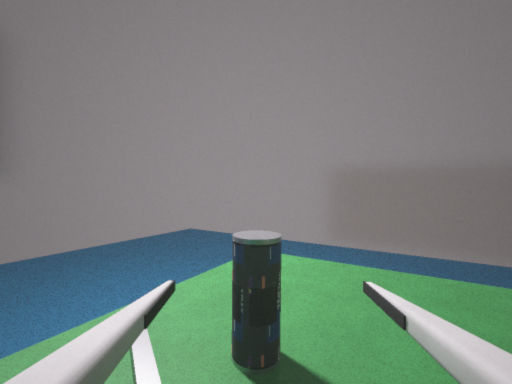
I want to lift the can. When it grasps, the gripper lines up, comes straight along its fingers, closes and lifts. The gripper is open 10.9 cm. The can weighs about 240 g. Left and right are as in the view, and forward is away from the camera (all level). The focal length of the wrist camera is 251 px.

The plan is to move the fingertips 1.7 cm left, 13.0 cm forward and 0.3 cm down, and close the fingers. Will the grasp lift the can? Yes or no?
Yes

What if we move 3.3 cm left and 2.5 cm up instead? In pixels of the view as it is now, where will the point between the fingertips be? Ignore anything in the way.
[213, 241]

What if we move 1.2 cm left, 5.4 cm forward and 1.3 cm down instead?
[251, 275]
